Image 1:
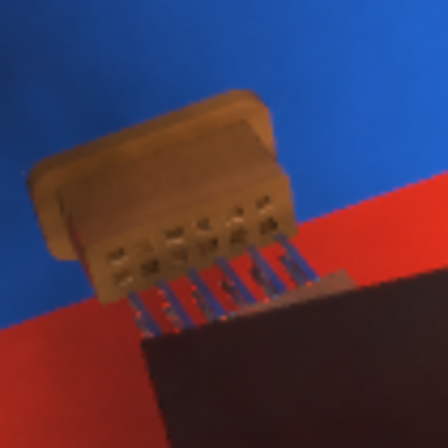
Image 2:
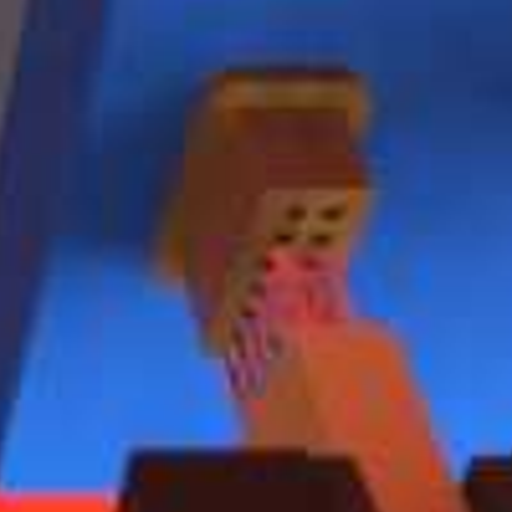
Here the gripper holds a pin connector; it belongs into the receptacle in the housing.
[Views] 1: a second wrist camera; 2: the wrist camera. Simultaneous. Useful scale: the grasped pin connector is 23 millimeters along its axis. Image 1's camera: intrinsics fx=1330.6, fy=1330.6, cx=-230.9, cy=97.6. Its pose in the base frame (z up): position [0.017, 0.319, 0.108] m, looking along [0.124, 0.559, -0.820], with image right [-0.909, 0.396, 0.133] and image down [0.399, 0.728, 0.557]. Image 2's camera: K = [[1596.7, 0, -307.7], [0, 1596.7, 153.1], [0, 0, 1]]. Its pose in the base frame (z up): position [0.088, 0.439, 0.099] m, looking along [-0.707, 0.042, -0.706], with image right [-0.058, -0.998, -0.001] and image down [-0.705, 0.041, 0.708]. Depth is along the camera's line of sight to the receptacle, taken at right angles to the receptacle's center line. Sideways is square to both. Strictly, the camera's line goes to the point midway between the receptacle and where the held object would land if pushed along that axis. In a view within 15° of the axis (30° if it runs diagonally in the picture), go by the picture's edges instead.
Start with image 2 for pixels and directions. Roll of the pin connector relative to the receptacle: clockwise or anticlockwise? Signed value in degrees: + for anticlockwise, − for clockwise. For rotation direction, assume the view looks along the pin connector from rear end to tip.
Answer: 0
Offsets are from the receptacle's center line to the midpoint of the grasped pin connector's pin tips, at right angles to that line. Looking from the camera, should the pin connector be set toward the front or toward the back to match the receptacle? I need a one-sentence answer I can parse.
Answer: It should be set toward the back.
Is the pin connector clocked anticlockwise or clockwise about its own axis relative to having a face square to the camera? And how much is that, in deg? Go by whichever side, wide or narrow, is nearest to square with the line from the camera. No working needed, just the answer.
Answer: clockwise, 25°
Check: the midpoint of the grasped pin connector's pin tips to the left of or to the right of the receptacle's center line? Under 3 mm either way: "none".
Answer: none
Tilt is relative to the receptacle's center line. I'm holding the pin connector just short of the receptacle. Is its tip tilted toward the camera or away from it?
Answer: Toward the camera.
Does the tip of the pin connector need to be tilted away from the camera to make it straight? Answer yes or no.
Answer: yes
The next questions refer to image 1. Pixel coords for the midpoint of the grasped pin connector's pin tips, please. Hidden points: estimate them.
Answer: (207, 277)
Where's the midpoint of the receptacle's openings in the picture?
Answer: (192, 241)
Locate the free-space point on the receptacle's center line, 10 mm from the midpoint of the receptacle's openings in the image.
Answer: (243, 325)
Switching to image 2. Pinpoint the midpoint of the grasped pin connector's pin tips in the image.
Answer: (271, 309)
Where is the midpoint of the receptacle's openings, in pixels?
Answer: (286, 278)
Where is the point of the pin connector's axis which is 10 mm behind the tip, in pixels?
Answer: (315, 439)
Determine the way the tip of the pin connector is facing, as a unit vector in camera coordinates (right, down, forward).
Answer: [-0.03, -0.74, 0.67]
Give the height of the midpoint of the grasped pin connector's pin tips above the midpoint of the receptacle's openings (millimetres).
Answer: 3 mm
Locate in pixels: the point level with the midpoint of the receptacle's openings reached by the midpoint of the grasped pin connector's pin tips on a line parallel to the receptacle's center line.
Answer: (261, 278)
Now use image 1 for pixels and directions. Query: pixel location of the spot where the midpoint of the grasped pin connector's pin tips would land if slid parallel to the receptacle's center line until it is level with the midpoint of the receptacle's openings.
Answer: (194, 255)
